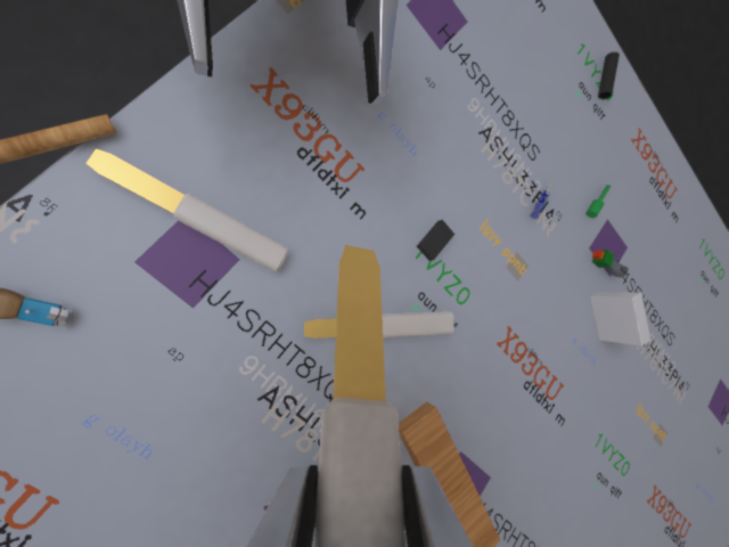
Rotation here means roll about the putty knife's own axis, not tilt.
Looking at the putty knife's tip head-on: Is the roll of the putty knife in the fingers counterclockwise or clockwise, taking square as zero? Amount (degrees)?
counterclockwise, 17°
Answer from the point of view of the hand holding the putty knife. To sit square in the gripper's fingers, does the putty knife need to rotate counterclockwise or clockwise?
counterclockwise
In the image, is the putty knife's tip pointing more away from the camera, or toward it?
away
